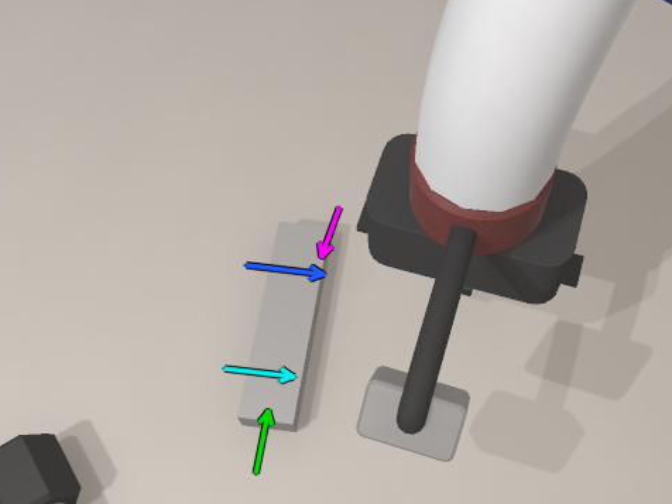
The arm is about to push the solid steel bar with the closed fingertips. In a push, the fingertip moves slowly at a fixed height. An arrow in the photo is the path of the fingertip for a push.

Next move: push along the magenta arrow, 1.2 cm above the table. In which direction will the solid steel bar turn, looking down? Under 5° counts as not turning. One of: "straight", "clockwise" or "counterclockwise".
straight
